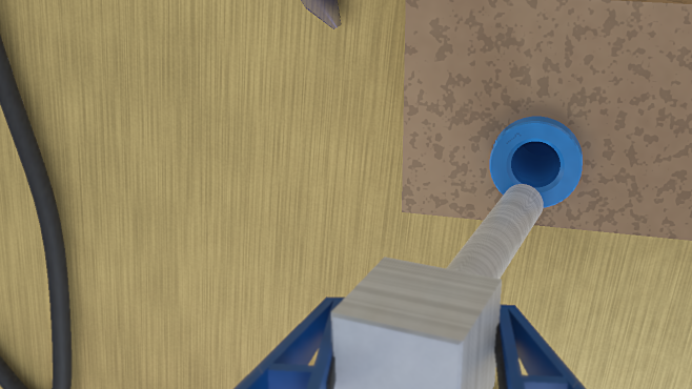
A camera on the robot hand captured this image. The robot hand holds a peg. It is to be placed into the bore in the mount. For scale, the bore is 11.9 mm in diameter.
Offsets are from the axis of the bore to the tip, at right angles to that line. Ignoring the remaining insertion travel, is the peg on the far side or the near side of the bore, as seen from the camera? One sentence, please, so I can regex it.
It is on the far side.

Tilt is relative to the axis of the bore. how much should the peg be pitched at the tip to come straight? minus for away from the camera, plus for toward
-2°

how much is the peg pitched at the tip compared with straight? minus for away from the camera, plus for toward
+2°

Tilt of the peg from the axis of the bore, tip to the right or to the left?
right

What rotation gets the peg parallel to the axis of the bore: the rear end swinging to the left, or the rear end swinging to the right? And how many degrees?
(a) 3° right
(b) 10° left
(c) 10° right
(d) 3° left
c

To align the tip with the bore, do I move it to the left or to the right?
right

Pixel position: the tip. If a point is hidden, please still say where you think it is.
(524, 201)

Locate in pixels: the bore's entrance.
(535, 166)

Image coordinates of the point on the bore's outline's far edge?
(530, 188)

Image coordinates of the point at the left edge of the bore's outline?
(511, 161)

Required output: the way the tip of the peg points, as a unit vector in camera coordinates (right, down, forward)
[0.36, -0.38, 0.85]

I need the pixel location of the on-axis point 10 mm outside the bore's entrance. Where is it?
(532, 180)

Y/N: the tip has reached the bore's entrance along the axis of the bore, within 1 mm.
yes

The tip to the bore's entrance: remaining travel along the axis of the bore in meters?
0.0008 m

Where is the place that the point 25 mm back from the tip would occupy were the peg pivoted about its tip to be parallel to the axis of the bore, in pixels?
(515, 243)

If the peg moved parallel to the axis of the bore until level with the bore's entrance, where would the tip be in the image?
(524, 200)
